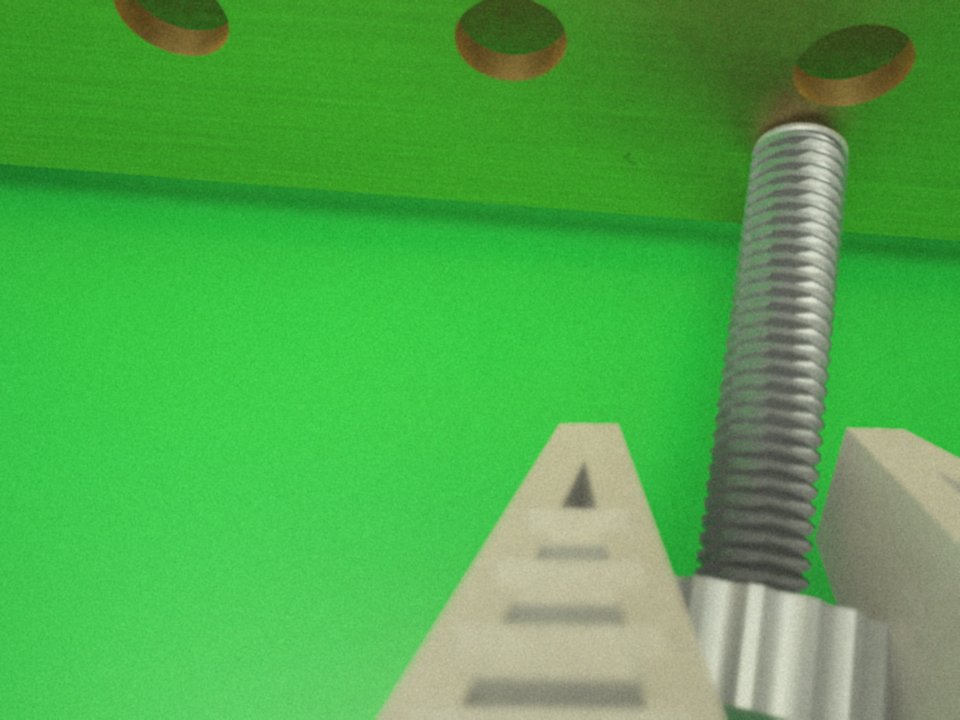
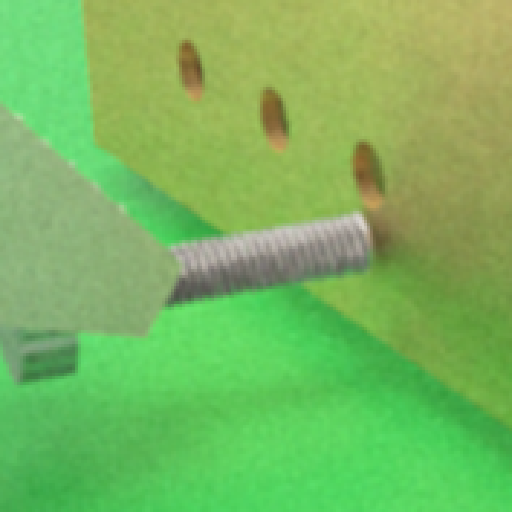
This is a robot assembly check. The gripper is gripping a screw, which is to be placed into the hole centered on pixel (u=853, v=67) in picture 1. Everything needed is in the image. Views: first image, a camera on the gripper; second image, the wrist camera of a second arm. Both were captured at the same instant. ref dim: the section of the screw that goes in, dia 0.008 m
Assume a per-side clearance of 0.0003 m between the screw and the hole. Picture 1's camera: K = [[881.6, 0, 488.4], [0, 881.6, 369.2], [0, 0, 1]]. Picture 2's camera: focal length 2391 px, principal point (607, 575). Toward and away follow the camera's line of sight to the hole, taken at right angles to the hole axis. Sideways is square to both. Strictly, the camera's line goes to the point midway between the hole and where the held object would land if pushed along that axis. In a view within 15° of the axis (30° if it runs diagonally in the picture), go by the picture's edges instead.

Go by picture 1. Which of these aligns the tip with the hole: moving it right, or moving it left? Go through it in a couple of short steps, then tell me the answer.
Tip at (800, 150), hole at (853, 67)
Gap along the axis ≈ 0.7 mm
Pushed straight in, it lands at (800, 144)
Its miss has a component of 59.8 px left
Scale that way ≈ 13.37 px/mm
Offset = 59.8 / 13.37 = 4.5 mm
Answer: right
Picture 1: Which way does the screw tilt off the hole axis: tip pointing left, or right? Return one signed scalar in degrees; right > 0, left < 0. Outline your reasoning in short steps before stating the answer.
Tip at (800, 150)
30 mm back along its center line: (761, 483)
If it were straight, that would be at (825, 489)
The difference has a component of 62.9 px left
At about 14.53 px/mm, that's 62.9 / 14.53 = 4.3 mm
Its tail end leans asin(4.3 / 30) = 8° that way, so its tip points right
Answer: 8
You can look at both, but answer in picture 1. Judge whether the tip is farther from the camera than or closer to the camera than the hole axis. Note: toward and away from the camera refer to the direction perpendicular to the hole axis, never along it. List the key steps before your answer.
Picture 1: tip at (800, 150), hole at (853, 67)
Picture 2: tip at (362, 243), hole at (368, 174)
Let g be the gap along the axis, d the offset away from picture 1's camera, and s the offset to the right in picture 1
s ≈ -4.5 mm
In picture 1 it looks 5.8 mm out along the axis: 0.75 g + 0.66 d + 0.03 s = 5.8
In picture 2 it looks 8.4 mm across the axis (down is positive): 1.0 d - 0.04 s = 8.4
Solving: g = 0.7 mm, d = 8.2 mm
Answer: farther
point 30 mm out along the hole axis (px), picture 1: (893, 438)
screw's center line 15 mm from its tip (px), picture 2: (250, 263)
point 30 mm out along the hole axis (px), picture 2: (146, 216)
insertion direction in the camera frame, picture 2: [0.83, -0.25, 0.49]
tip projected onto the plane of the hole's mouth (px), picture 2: (367, 242)
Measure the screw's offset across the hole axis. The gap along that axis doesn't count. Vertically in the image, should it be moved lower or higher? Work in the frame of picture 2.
Higher
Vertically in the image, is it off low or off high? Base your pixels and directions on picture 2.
Low
